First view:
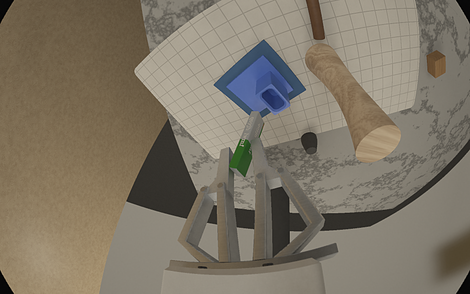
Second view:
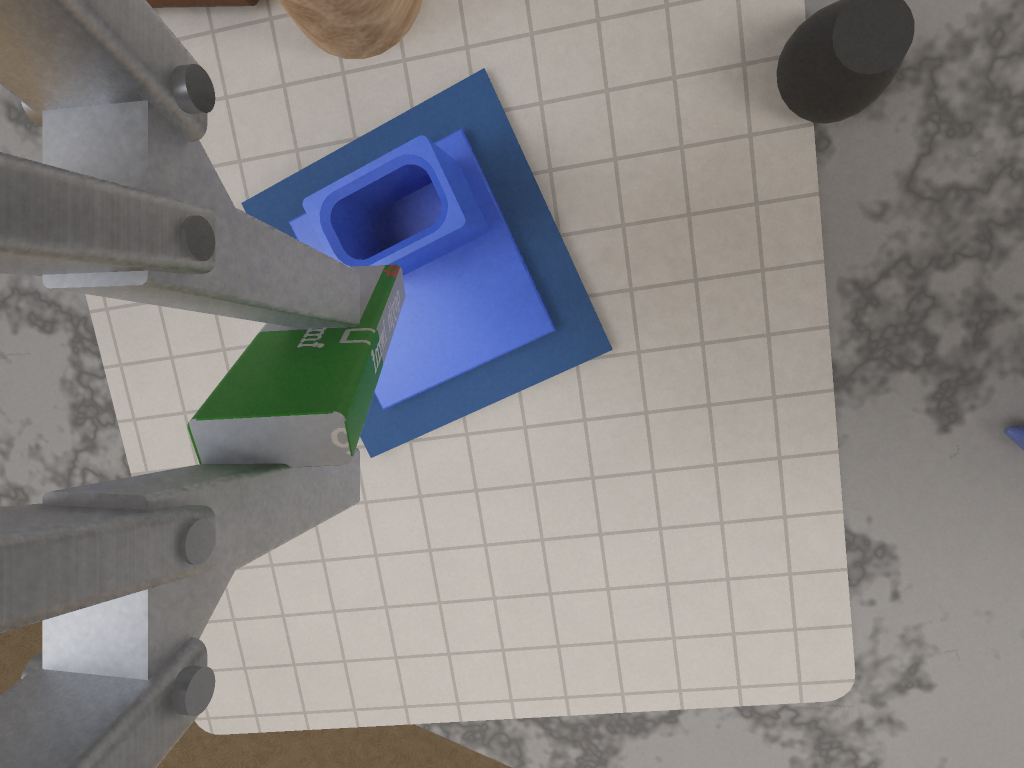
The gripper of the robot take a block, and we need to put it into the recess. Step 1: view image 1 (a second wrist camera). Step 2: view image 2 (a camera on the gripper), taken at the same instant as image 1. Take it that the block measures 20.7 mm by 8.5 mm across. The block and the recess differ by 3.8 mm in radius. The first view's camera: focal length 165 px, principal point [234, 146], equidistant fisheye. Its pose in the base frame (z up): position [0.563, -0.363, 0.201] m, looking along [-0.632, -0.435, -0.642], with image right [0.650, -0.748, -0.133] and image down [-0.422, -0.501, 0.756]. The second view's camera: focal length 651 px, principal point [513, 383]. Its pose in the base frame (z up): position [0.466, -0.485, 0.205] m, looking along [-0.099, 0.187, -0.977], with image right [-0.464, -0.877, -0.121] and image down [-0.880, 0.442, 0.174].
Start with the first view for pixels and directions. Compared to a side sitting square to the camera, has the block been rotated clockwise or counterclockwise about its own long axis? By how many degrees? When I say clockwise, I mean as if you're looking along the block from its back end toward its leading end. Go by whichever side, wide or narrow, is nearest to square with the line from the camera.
Counterclockwise, 32°
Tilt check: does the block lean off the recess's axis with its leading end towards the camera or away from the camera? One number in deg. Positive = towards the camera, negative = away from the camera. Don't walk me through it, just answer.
+13
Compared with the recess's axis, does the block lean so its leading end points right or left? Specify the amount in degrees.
Right, 16°
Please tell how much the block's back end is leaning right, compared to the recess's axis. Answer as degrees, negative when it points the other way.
-16
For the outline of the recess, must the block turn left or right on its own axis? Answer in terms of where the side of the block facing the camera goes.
Left
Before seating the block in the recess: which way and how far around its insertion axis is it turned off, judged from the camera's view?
clockwise 24°
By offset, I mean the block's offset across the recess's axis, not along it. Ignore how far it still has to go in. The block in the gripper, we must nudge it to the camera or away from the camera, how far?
To the camera, 5.3 mm.
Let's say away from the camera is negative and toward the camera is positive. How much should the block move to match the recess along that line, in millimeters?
+5.3 mm
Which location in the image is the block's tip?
[258, 117]
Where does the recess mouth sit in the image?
[273, 100]
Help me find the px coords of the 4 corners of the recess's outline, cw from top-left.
[259, 96], [270, 88], [286, 105], [275, 111]
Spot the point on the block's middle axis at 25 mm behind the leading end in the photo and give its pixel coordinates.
[250, 137]
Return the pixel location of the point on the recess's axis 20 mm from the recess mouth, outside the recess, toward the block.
[274, 111]
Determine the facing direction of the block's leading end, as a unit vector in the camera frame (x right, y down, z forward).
[0.36, -0.85, 0.39]
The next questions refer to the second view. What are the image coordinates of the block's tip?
[356, 285]
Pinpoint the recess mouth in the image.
[382, 212]
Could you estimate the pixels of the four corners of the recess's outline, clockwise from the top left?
[320, 208], [418, 155], [447, 216], [349, 266]
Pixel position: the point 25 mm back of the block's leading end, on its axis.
[331, 331]
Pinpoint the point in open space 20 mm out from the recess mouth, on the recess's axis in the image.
[353, 204]
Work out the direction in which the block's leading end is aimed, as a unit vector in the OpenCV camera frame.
[-0.03, -0.47, 0.88]
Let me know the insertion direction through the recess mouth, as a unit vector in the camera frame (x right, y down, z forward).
[0.12, -0.17, 0.98]
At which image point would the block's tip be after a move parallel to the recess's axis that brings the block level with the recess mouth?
[390, 282]
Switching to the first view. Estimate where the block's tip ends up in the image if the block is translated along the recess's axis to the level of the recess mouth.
[258, 104]
